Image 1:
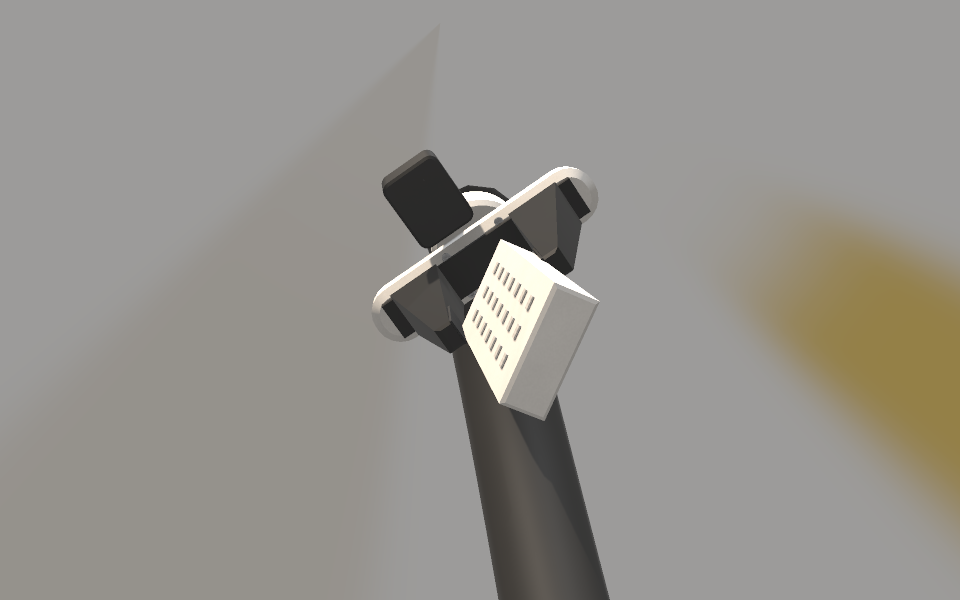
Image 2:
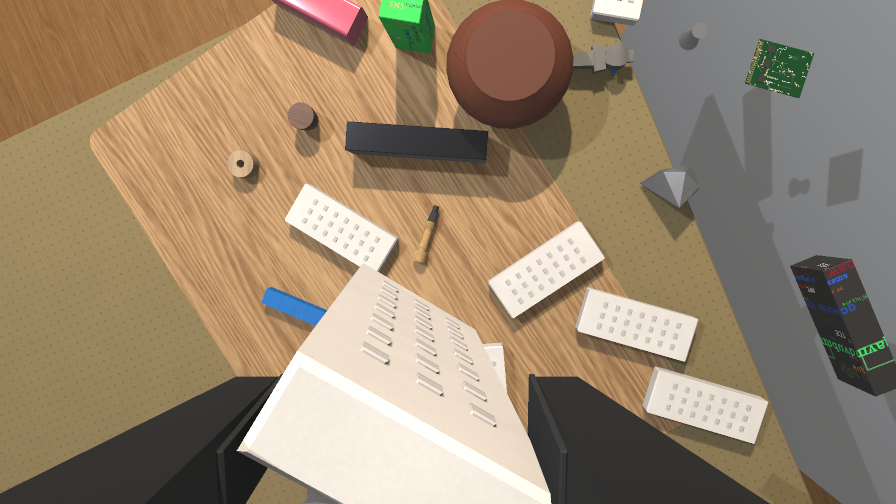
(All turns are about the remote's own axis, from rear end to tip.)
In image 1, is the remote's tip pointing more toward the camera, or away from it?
Toward
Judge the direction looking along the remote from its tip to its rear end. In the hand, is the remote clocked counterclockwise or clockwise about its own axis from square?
Counterclockwise
